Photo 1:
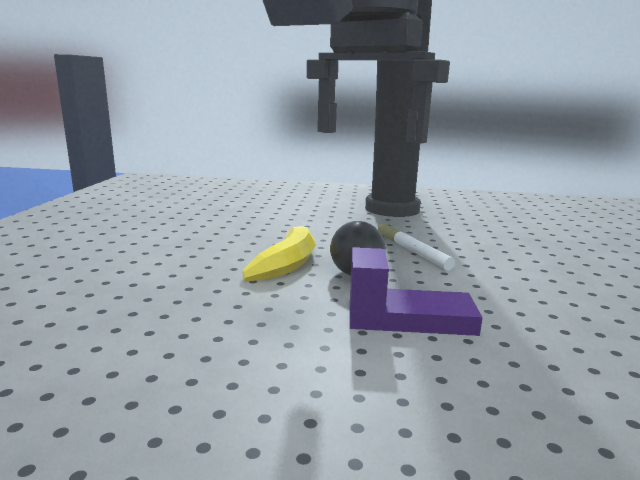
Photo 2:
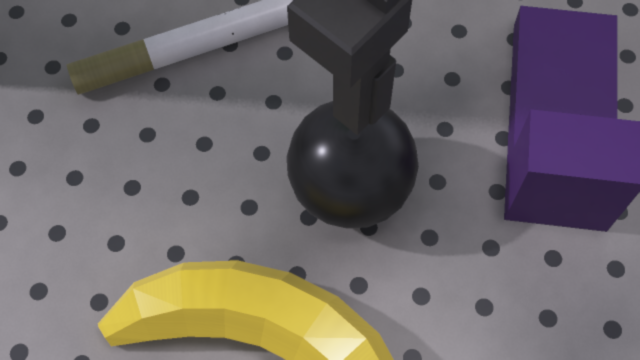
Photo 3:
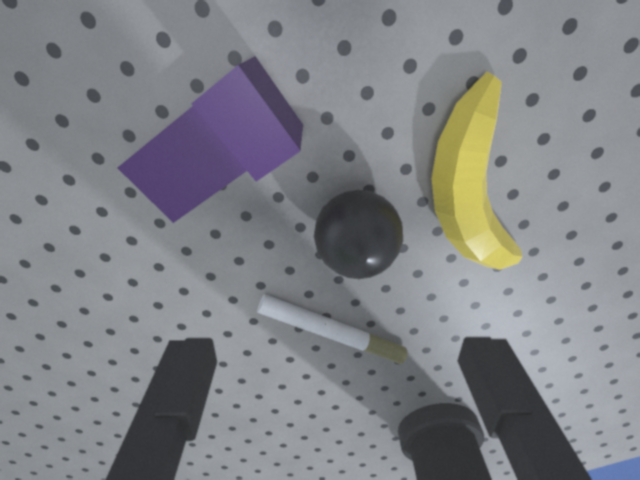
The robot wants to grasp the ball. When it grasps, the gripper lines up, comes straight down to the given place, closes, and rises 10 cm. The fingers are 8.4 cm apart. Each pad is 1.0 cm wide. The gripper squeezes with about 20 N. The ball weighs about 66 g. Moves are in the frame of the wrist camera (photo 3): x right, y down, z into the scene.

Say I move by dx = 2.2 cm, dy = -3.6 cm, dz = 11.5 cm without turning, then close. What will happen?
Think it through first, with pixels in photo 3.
Open fingertips: [298, 243] and [425, 243]
Their height above the table: 3.5 cm
Way in: clear.
The fingers overlap it by 2.4 cm from their tips.
Width at the pads: 5.7 cm
Once gripped, the pads press on it about 10° from head-on.
Weight: about 66 g
Center of mass: [358, 234], 0.3 cm horizontally from the middle of where it's gripped
The pads can hold that.
Answer: It's held firmly, and lifts cleanly.

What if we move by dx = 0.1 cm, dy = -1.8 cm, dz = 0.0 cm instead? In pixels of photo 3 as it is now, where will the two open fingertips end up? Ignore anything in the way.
[217, 298] and [461, 298]

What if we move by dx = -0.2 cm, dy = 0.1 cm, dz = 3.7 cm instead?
[235, 327] and [424, 326]

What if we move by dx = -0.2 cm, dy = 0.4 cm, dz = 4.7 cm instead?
[239, 327] and [417, 327]

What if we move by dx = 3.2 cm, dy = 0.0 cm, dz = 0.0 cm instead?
[308, 350] and [551, 349]
